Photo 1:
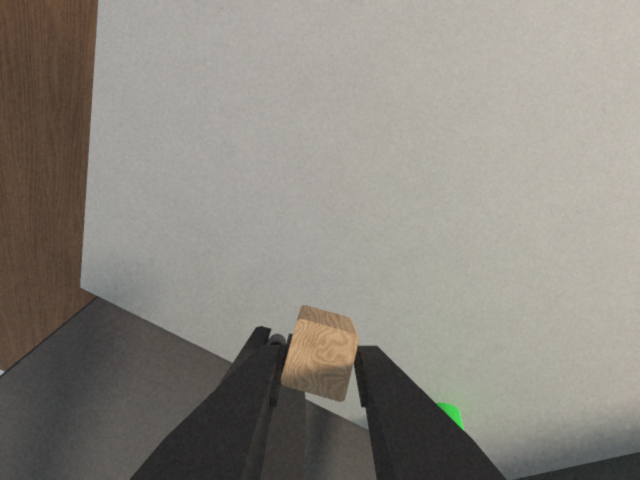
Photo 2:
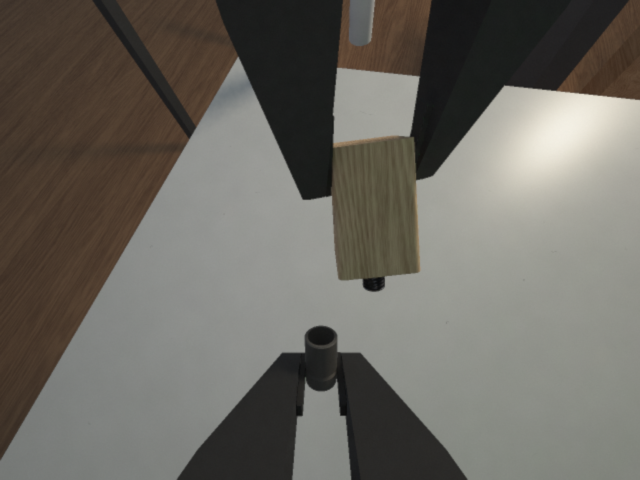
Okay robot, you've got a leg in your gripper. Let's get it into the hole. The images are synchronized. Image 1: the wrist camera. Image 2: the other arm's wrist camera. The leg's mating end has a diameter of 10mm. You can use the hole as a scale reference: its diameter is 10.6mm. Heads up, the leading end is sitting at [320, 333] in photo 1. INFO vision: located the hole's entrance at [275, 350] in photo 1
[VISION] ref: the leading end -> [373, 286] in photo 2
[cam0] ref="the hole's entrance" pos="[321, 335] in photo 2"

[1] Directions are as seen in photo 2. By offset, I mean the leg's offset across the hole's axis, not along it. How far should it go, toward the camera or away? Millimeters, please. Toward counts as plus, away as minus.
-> +21 mm
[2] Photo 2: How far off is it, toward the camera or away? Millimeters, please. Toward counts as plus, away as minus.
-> -21 mm
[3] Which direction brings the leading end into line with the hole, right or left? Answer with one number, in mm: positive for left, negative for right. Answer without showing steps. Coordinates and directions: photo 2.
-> 21
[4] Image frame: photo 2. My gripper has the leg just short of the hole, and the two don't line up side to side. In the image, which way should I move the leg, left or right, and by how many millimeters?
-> Left, 21 mm
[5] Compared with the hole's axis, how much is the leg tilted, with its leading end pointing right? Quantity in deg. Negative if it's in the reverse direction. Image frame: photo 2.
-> 6
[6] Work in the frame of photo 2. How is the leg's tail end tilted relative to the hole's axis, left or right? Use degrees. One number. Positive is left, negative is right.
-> 6
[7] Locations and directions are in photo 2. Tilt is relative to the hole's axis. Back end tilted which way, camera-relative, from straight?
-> Toward the camera.
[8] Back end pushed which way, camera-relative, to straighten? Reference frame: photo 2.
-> Away from the camera.
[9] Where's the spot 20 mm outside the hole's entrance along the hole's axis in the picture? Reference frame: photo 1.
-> [274, 358]
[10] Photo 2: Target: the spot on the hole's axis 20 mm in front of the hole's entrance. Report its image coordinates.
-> [320, 291]
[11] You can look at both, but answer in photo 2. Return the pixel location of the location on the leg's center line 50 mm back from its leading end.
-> [368, 170]
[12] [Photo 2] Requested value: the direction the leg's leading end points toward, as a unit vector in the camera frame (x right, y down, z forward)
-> [0.12, 0.92, 0.38]
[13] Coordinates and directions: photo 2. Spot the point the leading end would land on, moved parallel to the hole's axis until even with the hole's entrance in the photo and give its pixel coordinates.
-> [372, 308]
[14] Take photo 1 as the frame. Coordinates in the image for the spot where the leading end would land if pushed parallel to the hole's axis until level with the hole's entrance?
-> [317, 330]
